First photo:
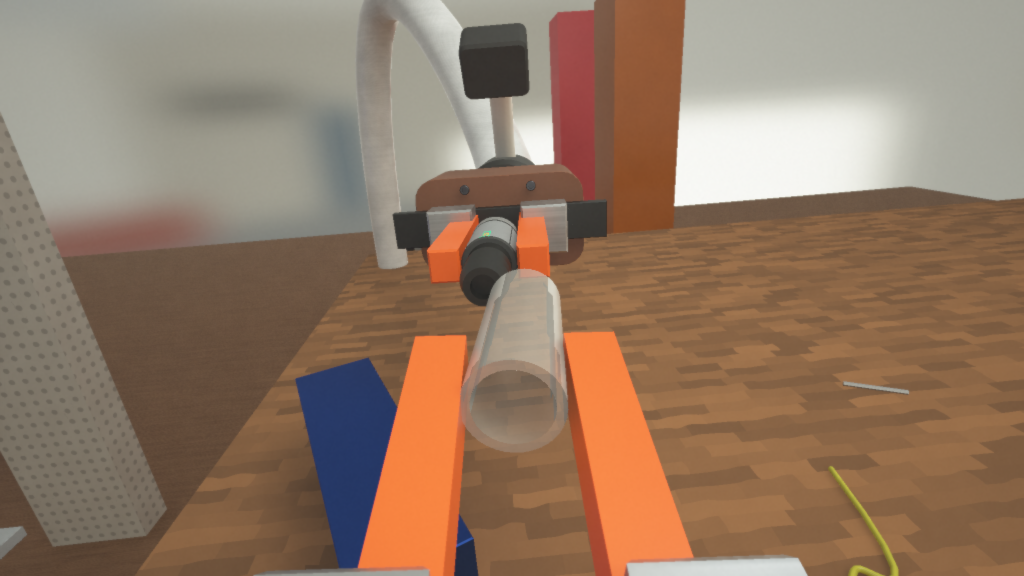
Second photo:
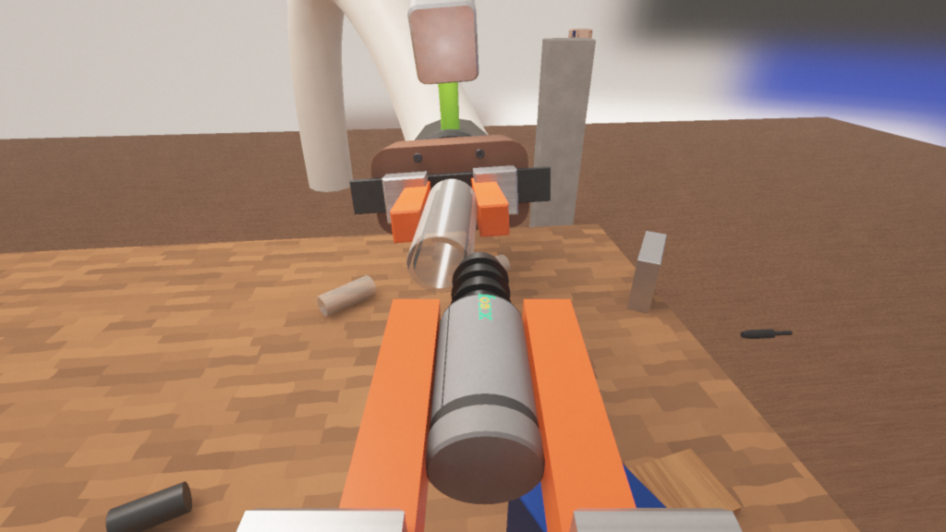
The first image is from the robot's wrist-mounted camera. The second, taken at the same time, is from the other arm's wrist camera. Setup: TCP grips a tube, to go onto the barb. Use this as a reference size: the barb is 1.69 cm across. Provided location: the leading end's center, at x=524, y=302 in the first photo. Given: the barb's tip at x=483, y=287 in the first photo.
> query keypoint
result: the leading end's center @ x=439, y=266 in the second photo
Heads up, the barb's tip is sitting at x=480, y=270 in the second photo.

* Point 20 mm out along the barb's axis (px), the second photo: x=479, y=239
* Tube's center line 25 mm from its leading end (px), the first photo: x=520, y=339
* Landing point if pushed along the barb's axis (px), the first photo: x=524, y=294

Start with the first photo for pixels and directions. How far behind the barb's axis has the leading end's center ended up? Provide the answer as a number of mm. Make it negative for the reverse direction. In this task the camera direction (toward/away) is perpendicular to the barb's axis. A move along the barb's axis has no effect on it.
0

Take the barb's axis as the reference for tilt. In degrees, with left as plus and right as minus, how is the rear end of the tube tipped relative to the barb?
+2°
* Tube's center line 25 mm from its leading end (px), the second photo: x=446, y=232
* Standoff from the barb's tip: 7 mm
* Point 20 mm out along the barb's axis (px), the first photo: x=476, y=310

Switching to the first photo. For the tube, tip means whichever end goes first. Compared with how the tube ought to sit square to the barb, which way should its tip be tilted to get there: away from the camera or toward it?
Away from the camera

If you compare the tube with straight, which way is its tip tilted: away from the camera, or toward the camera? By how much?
Toward the camera, 3 degrees
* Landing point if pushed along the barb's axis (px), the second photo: x=437, y=278
